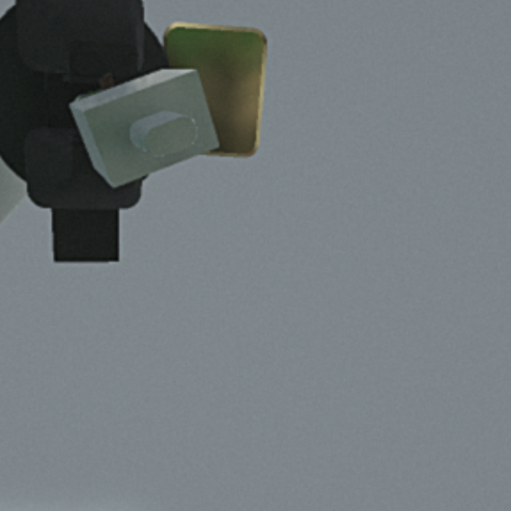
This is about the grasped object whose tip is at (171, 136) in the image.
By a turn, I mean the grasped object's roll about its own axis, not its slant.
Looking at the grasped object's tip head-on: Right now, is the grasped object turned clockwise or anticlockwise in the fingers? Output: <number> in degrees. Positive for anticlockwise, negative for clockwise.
21.6

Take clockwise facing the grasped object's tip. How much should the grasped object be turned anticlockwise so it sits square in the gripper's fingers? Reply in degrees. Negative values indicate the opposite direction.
-21.6

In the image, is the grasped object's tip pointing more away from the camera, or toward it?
toward
